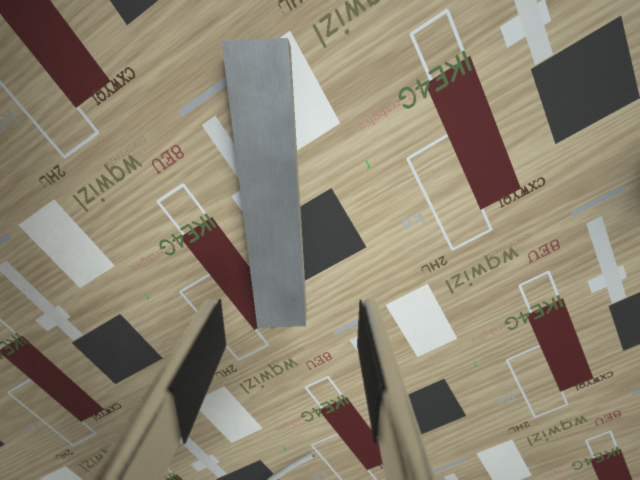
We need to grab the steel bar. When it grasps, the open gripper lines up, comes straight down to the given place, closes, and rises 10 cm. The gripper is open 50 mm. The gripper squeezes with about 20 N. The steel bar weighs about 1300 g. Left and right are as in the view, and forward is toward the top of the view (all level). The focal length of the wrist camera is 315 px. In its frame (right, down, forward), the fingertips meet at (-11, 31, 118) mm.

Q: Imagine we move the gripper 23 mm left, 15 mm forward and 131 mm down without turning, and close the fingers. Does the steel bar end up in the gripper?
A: Yes

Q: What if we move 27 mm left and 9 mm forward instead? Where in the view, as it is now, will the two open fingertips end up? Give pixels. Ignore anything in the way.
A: (147, 302) and (285, 303)

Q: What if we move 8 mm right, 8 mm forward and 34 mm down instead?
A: (260, 265) and (367, 265)
